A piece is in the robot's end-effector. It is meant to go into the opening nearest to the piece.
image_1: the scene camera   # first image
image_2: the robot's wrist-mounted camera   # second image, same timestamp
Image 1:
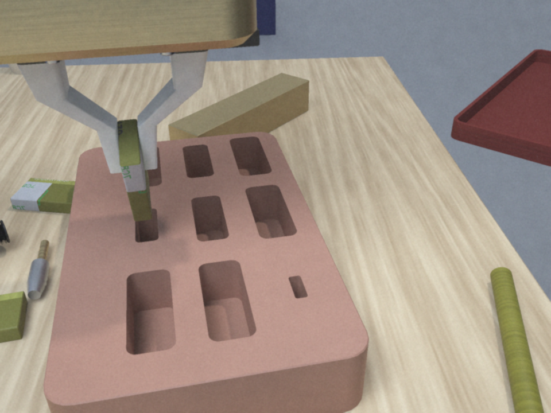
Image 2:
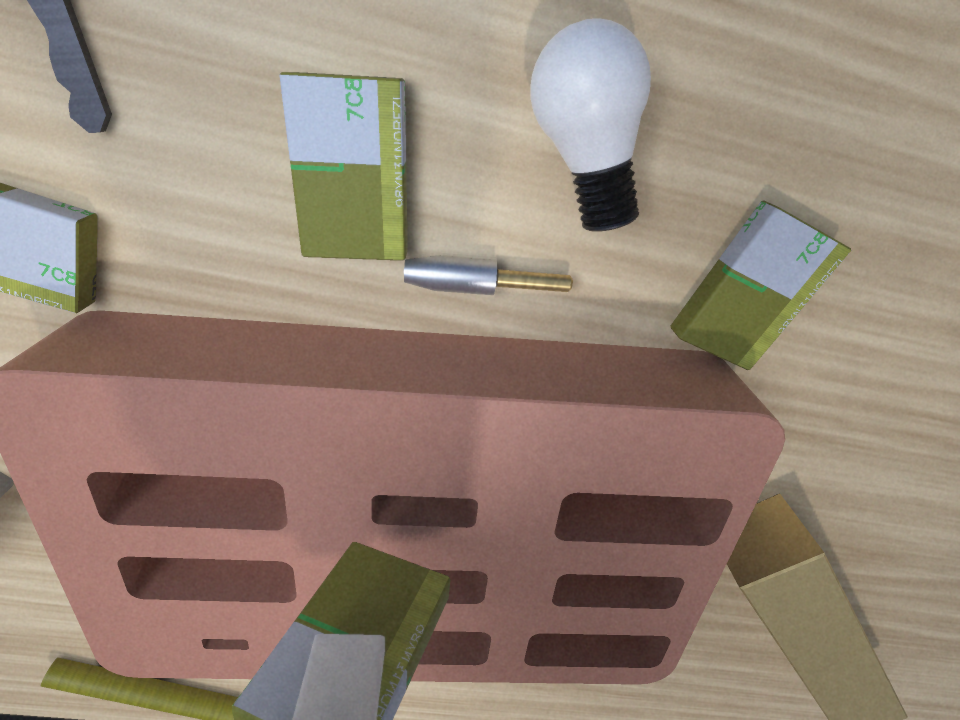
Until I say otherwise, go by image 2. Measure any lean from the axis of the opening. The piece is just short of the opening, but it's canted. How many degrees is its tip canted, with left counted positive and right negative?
-21°
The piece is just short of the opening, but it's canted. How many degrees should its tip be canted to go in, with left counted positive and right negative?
+21°
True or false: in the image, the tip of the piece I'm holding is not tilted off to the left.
True
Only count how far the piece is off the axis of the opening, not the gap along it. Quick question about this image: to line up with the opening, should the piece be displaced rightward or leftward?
It should be displaced rightward.
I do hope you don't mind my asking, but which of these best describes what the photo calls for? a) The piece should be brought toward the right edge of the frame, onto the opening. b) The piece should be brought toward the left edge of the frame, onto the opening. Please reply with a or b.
a
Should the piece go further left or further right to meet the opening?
right
